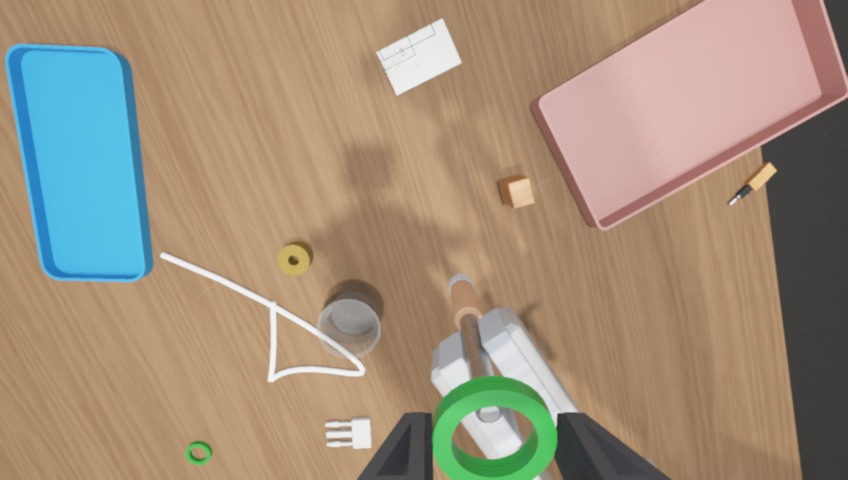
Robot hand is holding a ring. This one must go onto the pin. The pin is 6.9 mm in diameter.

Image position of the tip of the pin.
x=489, y=413
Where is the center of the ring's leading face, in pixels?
x=491, y=426
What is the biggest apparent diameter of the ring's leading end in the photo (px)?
119 px
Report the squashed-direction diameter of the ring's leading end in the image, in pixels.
97 px
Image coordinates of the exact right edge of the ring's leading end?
x=549, y=414
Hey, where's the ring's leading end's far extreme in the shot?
x=501, y=471
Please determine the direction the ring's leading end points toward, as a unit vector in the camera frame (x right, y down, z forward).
[-0.01, -0.31, 0.95]
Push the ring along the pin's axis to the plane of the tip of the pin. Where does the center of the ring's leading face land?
x=483, y=393
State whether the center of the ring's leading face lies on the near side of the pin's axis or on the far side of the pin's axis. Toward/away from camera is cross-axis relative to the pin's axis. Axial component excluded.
near side
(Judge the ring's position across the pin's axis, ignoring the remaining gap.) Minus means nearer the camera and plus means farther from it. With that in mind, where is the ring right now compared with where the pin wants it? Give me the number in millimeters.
-5.7 mm
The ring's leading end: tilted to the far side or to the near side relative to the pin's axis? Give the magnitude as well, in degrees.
near side, 3°
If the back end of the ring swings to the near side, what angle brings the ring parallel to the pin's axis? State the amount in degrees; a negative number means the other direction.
3
